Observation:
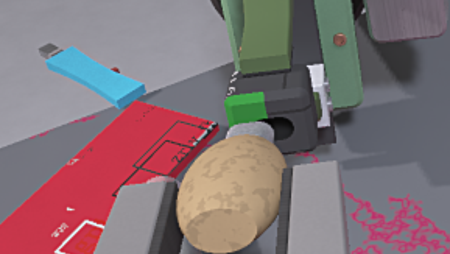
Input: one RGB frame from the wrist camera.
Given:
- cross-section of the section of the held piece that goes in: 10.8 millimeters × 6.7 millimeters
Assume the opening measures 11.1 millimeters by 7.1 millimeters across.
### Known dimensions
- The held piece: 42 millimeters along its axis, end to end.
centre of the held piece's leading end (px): x=251, y=135
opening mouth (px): x=272, y=129
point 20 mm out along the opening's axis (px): x=267, y=171
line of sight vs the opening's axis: 30°
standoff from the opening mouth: 21.8 mm
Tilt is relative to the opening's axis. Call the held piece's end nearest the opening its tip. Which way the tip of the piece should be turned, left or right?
It should be turned to the left.
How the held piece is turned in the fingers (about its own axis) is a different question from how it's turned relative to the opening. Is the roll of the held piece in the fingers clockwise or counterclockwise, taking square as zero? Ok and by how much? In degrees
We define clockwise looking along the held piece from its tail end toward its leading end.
0°
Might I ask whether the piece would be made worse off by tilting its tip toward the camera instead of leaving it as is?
No
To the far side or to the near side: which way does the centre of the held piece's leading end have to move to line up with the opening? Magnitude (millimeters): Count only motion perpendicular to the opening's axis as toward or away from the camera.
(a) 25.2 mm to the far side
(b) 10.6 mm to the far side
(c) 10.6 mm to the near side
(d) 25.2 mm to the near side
b
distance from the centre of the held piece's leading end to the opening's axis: 11.7 mm
